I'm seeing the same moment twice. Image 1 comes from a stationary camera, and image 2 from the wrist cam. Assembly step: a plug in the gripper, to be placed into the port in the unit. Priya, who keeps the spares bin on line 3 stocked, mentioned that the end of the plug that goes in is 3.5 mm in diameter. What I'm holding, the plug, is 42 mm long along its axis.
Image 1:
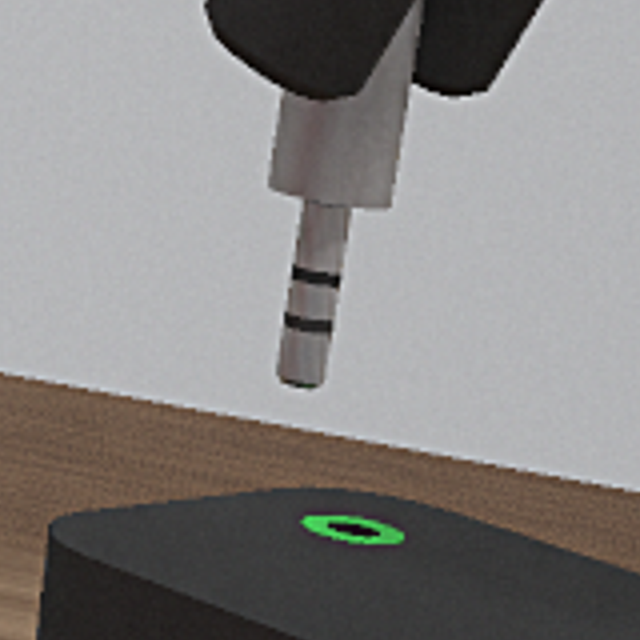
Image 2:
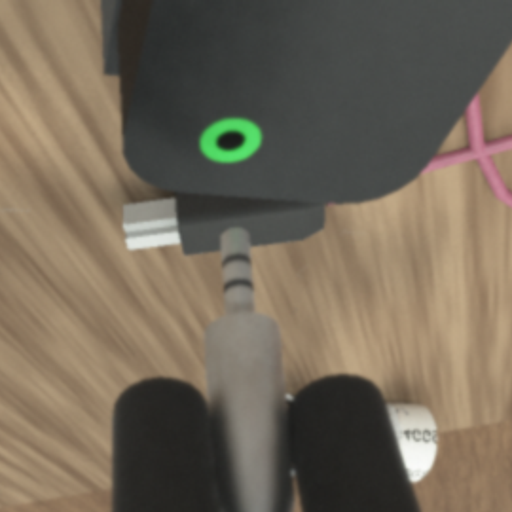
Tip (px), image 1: x=298, y=384
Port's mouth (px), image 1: x=353, y=530
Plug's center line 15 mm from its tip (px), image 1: x=331, y=182
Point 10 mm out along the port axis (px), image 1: x=370, y=393
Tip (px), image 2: x=234, y=233
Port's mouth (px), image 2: x=230, y=140
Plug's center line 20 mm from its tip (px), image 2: x=244, y=378
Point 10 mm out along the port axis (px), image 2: x=237, y=209
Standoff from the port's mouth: 0.0094 m
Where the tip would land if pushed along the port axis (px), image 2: x=228, y=171
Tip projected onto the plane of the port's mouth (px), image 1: x=283, y=510
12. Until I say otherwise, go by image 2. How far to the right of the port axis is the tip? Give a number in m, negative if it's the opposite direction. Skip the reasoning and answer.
-0.0006
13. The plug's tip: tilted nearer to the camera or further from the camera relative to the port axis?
Further
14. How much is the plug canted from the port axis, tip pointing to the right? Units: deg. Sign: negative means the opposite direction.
1.3
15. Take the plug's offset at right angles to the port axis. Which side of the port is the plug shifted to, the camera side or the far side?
The far side, 5.5 mm.
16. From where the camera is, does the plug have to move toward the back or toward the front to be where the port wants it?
front
